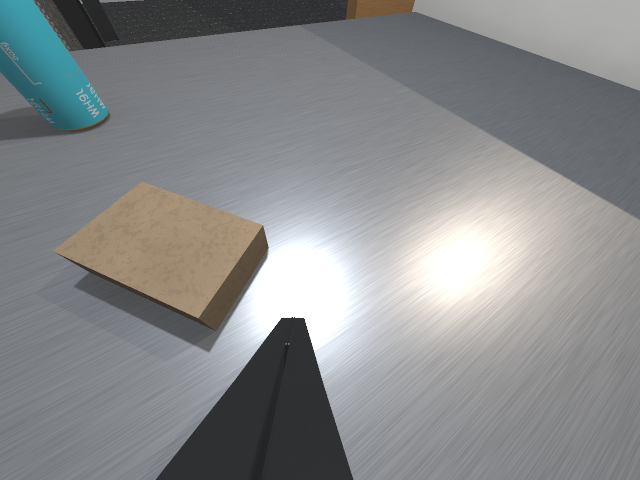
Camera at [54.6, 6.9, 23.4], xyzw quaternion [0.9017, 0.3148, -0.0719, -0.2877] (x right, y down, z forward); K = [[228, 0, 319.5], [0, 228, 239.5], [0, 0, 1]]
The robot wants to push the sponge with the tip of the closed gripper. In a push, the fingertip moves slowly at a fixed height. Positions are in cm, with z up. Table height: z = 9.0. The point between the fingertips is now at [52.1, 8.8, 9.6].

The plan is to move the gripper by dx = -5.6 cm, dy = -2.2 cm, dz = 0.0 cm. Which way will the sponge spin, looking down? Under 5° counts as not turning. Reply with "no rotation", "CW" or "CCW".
CW

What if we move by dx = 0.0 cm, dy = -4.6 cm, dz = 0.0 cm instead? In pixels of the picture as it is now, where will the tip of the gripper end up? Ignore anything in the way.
[227, 412]

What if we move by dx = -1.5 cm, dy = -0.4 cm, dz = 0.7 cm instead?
[266, 317]
